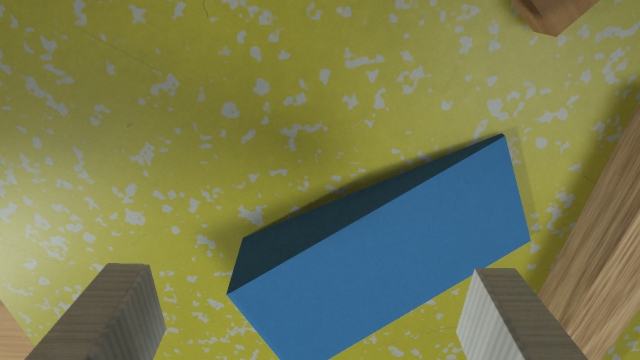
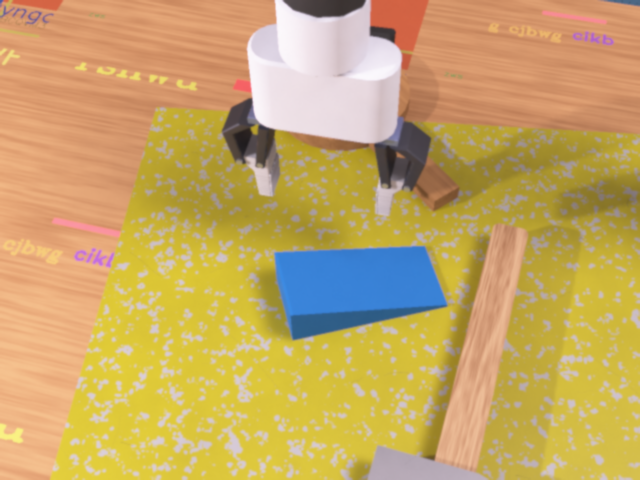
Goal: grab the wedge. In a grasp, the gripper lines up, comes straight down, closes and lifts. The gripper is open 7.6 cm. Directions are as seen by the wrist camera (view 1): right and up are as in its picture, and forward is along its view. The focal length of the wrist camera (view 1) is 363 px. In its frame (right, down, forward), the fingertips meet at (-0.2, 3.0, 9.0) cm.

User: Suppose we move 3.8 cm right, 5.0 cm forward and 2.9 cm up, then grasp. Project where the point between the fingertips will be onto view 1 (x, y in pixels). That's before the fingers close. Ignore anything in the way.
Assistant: (412, 181)

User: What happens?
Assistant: It slips out as the fingers close.

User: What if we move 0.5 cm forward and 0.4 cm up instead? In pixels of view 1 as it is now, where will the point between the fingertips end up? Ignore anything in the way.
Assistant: (312, 277)

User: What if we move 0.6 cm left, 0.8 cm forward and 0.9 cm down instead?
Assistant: (291, 321)

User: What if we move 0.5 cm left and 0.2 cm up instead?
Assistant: (292, 292)

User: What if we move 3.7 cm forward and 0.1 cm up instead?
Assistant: (314, 263)

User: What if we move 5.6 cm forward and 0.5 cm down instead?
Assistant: (315, 267)

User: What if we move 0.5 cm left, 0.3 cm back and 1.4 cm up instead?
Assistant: (292, 247)
